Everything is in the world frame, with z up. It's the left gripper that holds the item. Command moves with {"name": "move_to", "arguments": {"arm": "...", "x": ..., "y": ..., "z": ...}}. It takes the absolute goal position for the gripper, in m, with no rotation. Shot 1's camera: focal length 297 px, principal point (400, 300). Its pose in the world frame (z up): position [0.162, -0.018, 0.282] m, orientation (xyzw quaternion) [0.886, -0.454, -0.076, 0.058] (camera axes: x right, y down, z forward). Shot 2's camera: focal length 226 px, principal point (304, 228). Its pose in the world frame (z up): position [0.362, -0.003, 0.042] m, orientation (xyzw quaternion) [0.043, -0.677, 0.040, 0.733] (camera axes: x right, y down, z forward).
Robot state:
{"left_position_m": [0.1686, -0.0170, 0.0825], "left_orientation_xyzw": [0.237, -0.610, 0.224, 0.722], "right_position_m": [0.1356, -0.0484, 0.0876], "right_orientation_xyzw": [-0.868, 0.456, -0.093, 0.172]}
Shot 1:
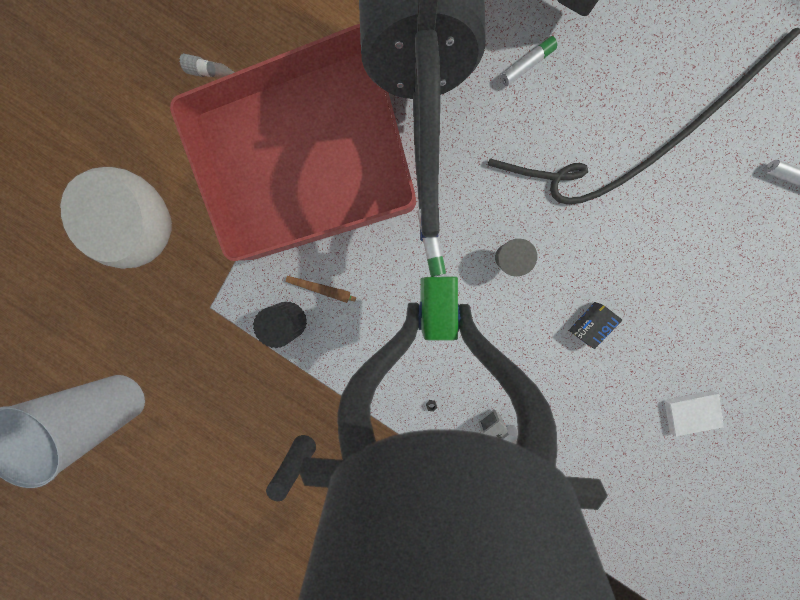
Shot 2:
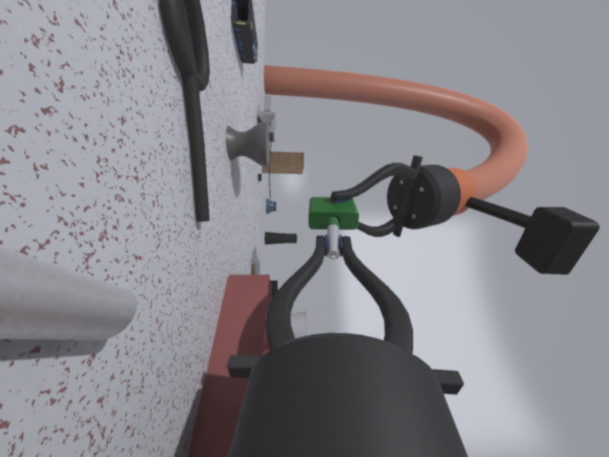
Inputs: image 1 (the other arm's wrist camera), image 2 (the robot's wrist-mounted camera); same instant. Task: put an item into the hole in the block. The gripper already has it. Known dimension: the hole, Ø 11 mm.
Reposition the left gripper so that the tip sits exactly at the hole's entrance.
{"name": "move_to", "arguments": {"arm": "left", "x": 0.1678, "y": -0.0174, "z": 0.0842}}
